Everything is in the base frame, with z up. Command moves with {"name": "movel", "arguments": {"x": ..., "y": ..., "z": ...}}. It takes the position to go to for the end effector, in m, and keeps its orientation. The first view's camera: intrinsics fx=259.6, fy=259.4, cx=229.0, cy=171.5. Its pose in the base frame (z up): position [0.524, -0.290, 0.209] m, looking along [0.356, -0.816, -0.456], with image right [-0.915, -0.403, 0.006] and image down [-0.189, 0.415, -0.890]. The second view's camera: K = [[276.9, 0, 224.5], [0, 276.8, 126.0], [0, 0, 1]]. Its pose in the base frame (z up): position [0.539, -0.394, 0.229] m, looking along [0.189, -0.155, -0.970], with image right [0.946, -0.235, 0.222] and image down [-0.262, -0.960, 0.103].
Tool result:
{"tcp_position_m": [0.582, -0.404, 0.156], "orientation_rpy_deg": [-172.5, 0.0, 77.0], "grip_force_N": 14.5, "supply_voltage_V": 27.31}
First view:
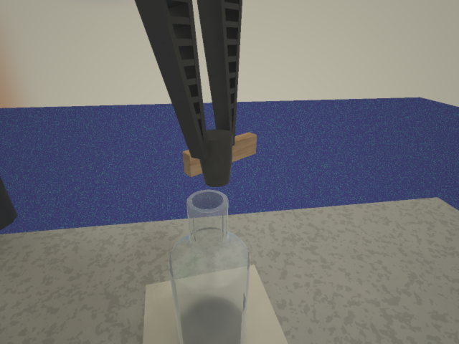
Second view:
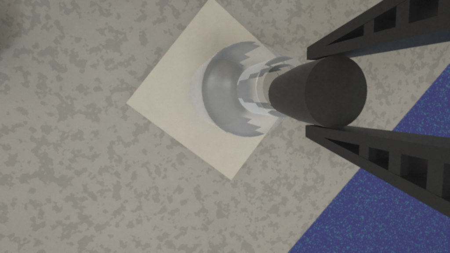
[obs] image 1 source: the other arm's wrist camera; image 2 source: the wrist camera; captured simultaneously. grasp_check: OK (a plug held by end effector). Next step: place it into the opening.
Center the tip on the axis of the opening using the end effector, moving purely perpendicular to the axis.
{"name": "movel", "arguments": {"x": 0.588, "y": -0.403, "z": 0.156}}

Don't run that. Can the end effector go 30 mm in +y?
{"name": "movel", "arguments": {"x": 0.582, "y": -0.374, "z": 0.156}}
